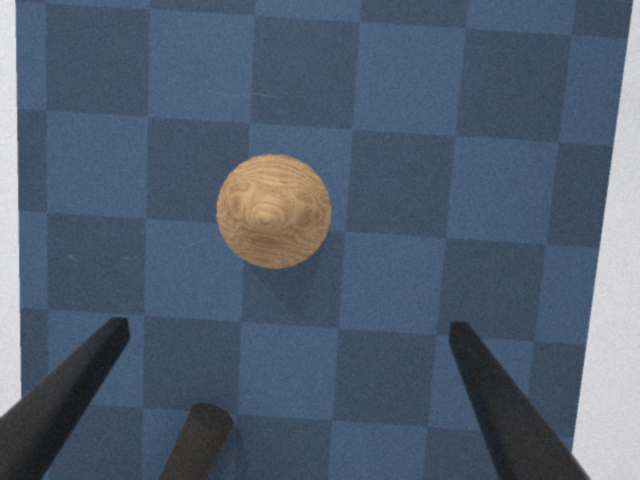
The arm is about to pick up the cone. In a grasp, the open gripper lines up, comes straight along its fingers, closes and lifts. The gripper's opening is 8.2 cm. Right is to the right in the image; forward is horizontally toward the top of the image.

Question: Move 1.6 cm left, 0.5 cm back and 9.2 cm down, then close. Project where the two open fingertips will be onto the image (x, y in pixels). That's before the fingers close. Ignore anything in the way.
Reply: (174, 274) and (362, 276)

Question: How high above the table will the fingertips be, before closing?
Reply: 0.9 cm

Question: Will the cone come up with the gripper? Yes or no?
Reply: No
